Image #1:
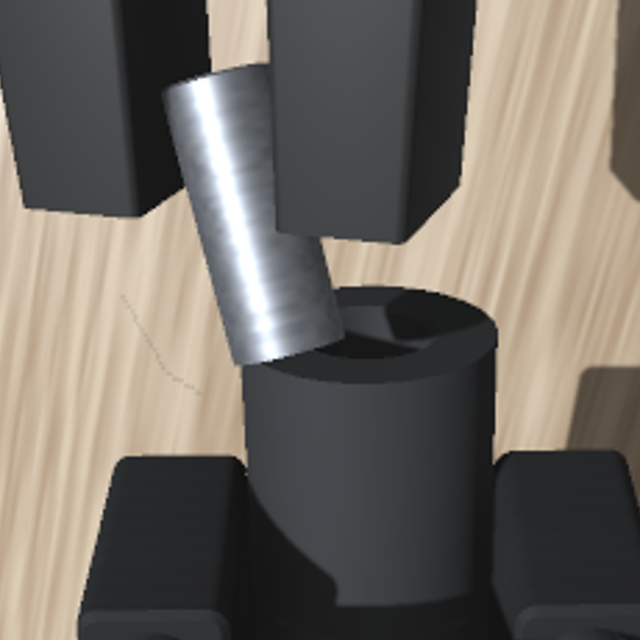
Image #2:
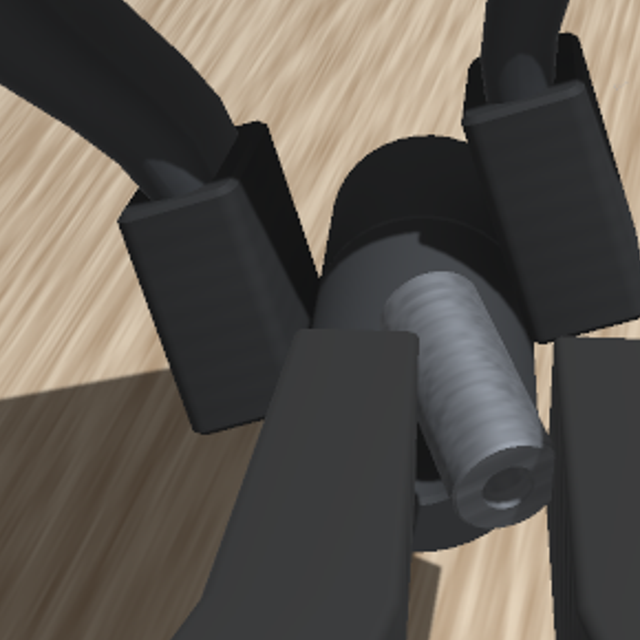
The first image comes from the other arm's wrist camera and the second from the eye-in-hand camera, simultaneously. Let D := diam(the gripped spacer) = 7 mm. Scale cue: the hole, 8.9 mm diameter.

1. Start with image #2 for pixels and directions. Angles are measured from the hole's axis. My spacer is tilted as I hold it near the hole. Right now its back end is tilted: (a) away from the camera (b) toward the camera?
a

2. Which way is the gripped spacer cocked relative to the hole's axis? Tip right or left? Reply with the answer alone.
left

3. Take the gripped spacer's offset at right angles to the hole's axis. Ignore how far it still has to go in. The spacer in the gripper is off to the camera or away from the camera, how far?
To the camera, 12 mm.

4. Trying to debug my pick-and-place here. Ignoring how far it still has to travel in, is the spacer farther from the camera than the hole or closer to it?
Closer
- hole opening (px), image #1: [368, 331]
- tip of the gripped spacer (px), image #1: [289, 350]
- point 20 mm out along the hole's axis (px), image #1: [364, 28]
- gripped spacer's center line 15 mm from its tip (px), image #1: [224, 101]
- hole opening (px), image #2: [415, 446]
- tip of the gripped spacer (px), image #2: [430, 313]
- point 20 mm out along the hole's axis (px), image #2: [405, 628]
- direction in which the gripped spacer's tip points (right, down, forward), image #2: [-0.30, -0.49, 0.82]
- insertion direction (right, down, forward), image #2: [0.00, -0.32, 0.95]
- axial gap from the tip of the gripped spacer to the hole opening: 3 mm
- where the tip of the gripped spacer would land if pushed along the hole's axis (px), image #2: [431, 289]
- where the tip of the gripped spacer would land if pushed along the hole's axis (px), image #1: [291, 403]

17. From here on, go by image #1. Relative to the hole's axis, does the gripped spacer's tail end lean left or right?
left

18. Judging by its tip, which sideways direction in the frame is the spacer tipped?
Right
